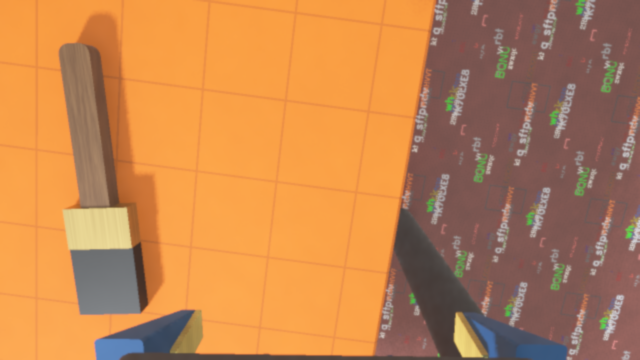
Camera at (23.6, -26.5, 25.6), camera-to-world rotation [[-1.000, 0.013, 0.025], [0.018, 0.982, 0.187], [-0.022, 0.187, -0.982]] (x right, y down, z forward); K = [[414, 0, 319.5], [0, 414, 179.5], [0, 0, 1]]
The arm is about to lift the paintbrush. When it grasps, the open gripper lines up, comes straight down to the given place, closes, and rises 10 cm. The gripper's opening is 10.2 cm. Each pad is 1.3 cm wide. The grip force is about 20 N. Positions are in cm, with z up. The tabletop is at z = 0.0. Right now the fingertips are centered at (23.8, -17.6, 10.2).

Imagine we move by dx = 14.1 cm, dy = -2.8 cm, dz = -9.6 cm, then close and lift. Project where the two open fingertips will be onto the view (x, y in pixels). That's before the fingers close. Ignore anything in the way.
(23, 203) and (183, 204)

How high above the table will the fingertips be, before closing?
0.5 cm

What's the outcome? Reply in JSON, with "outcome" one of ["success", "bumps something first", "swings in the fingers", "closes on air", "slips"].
{"outcome": "success"}

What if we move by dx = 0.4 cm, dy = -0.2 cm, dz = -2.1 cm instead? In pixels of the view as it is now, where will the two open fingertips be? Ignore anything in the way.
(208, 295) and (433, 298)

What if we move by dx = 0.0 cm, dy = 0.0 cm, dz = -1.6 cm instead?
(213, 304) and (444, 307)

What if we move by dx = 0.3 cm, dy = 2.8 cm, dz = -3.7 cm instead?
(222, 334) and (424, 337)

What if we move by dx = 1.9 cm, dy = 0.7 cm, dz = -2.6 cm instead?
(179, 308) and (396, 311)

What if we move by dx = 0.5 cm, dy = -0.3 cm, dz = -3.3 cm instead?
(213, 281) and (425, 283)

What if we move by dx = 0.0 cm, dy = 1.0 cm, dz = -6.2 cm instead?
(237, 282) and (420, 284)
